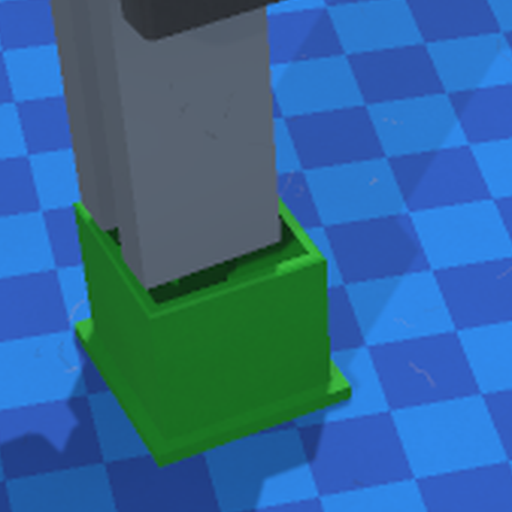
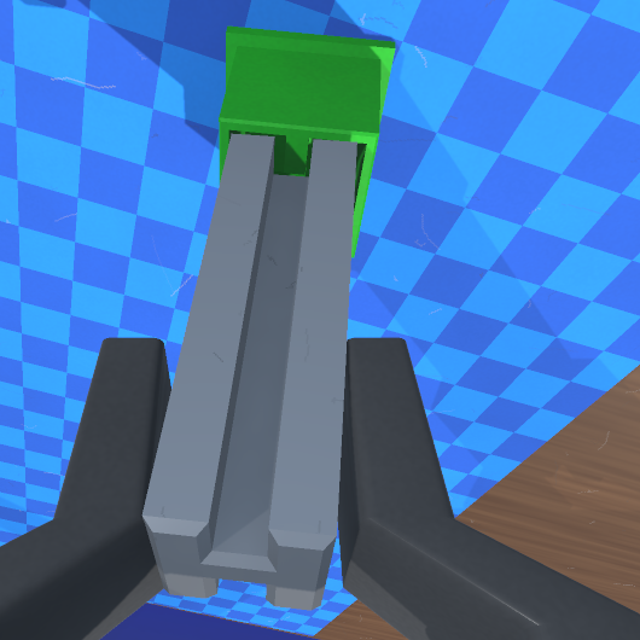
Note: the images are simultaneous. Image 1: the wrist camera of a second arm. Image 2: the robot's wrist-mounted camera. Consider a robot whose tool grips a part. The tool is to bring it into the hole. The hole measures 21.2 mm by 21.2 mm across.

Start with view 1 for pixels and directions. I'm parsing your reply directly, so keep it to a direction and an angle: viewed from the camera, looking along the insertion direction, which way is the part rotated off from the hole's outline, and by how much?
counterclockwise 2°
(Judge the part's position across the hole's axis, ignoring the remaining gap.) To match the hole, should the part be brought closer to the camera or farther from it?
Farther
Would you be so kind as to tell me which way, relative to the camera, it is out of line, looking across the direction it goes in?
Toward the camera
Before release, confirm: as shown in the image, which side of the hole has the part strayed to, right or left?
Left
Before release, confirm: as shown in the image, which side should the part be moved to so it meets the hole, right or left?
Right
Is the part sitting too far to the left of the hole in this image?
Yes
